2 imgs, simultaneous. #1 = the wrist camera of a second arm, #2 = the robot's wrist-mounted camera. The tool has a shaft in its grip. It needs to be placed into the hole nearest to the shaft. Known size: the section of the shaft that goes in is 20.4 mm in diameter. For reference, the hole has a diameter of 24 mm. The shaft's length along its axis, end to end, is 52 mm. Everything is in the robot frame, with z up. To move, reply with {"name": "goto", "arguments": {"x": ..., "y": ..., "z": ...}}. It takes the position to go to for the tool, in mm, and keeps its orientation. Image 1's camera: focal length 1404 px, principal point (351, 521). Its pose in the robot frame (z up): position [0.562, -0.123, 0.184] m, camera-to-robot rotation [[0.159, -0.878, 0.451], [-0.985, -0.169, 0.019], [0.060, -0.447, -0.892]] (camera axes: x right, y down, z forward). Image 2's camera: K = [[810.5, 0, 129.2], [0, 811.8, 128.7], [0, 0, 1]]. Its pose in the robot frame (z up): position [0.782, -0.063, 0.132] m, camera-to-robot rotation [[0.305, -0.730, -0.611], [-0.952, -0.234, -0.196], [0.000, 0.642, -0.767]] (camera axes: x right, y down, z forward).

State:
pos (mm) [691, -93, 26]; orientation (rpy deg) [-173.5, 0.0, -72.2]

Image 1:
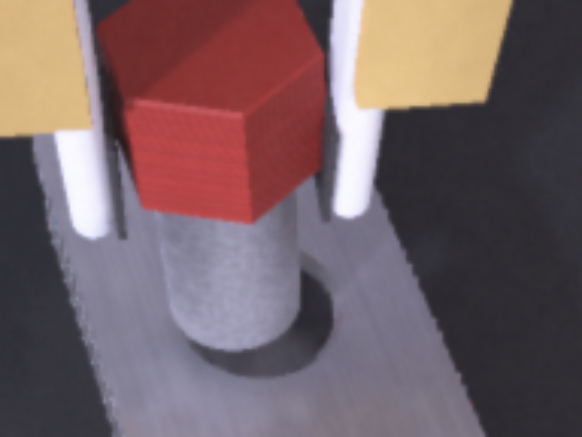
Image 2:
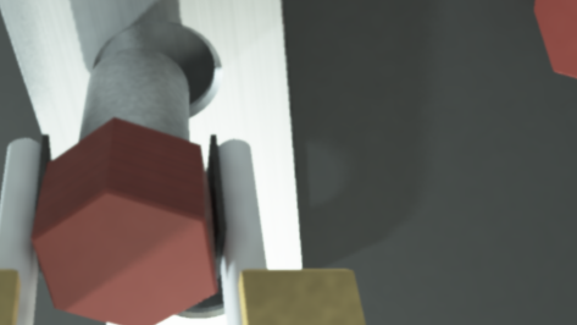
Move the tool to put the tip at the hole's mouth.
{"name": "goto", "arguments": {"x": 693, "y": -96, "z": 24}}
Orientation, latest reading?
[-173.5, 0.0, -72.2]
